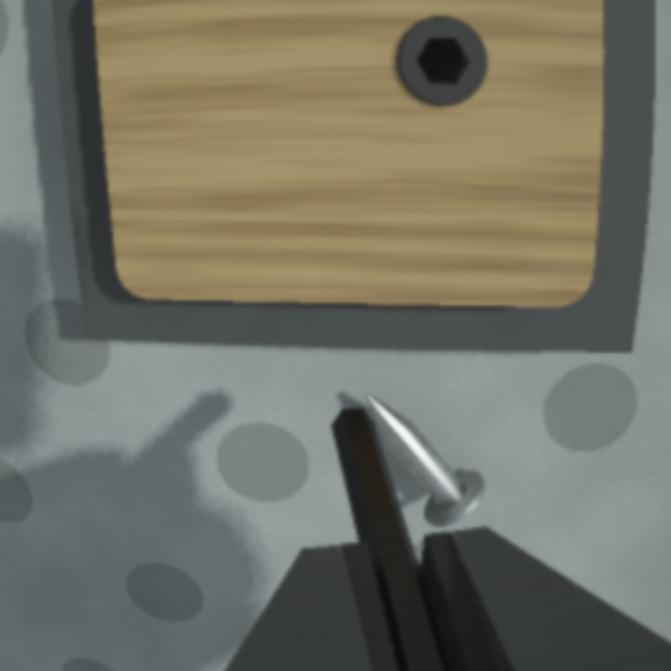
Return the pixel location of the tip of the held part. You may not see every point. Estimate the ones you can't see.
(351, 421)
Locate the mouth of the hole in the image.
(443, 61)
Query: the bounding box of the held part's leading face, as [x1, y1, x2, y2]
[331, 405, 371, 437]
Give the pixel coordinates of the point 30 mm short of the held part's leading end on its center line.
(399, 594)
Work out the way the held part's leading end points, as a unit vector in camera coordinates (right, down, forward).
[-0.03, -0.41, 0.91]
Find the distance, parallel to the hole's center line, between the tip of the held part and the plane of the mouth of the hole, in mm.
Unclear when looking along the axis: roughly 0 to 9 mm. A side view would help.
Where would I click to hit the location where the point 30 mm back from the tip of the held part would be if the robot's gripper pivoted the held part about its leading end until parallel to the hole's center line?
(328, 574)
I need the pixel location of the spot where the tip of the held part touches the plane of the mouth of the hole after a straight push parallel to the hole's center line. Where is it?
(354, 399)
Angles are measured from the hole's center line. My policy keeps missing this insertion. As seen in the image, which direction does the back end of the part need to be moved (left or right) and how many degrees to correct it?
Left, 13 degrees
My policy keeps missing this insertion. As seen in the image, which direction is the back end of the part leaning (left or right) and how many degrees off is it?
Right, 13 degrees
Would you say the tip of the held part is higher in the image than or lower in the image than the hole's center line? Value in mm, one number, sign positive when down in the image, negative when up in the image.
45
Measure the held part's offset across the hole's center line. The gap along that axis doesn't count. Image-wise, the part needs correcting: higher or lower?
Higher
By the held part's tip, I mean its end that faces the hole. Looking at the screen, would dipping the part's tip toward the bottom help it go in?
Yes
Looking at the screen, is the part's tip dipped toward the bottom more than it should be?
No
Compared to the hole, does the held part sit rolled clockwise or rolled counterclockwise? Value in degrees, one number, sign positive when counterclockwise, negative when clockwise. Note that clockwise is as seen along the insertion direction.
1
